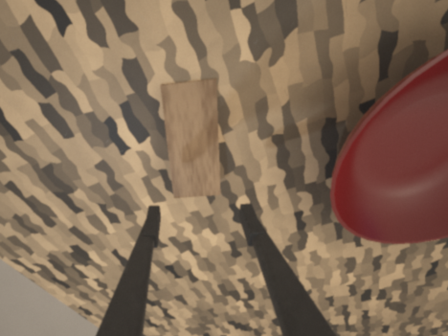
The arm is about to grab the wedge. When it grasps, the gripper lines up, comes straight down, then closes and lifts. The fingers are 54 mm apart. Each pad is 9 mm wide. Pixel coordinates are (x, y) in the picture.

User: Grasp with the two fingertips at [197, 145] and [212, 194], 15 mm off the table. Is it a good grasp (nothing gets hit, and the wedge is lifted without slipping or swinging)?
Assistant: No
